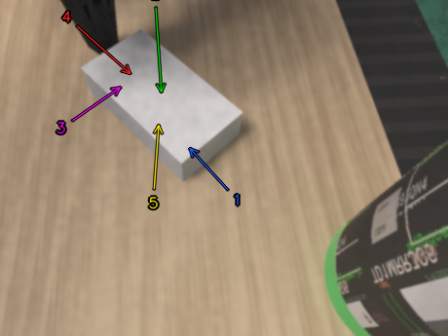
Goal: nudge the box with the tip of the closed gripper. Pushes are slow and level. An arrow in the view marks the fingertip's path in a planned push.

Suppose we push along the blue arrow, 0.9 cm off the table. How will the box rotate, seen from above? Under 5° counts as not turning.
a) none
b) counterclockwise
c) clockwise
a
